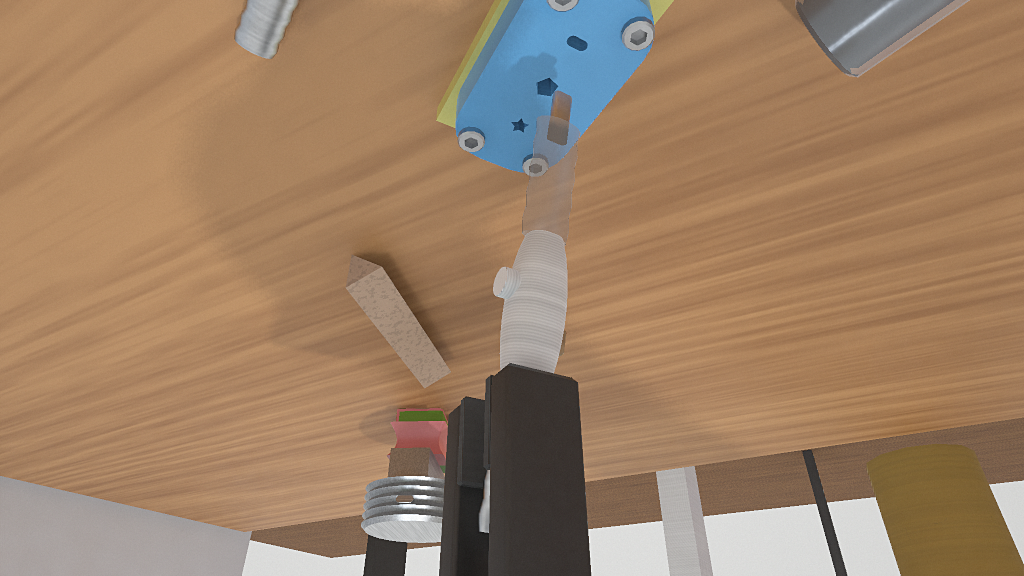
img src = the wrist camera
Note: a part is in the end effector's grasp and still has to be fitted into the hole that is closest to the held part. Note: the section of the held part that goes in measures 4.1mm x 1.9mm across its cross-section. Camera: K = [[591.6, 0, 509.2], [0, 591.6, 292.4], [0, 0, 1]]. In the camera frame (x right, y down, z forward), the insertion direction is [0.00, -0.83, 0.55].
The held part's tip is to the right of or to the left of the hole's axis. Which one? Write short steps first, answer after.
Tip at x=562, y=95, hole at x=577, y=43
Gap along the axis ≈ 14.3 mm
Pushed straight in, it lands at x=559, y=50
Its miss has a component of 18.4 px left
Scale that way ≈ 4.9 px/mm
Offset = 18.4 / 4.9 = 3.8 mm
Answer: left
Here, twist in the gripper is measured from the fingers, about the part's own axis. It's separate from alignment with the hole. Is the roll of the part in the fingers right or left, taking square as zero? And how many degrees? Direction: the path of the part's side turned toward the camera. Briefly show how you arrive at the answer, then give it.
Across its tip, its midline runs from x=553, y=91 to x=571, y=99
Square in the fingers, that would run from x=553, y=91 to x=571, y=99
So it's rolled about 0°
Answer: 0°
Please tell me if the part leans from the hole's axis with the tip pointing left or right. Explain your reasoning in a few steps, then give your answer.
Tip at x=562, y=95
50 mm back along its center line: x=530, y=341
If it were straight, that would be at x=578, y=316
The difference has a component of 54.0 px left
At about 6.4 px/mm, that's 54.0 / 6.4 = 8.4 mm
Its back end leans asin(8.4 / 50) = 10° that way, so its tip points right
Answer: right
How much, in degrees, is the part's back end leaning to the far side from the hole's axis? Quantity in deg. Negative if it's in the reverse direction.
12
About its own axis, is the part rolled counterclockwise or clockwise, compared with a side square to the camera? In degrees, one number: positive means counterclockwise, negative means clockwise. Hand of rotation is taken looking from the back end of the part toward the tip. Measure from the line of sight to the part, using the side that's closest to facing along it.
-27
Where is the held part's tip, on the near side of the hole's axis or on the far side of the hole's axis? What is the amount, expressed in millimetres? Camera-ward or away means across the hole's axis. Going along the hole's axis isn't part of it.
1.1 mm to the far side
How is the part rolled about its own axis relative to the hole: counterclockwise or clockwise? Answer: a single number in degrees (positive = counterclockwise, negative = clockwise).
0
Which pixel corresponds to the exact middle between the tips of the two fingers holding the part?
x=509, y=394
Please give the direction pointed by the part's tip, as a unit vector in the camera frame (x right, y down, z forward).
[0.14, -0.93, 0.35]
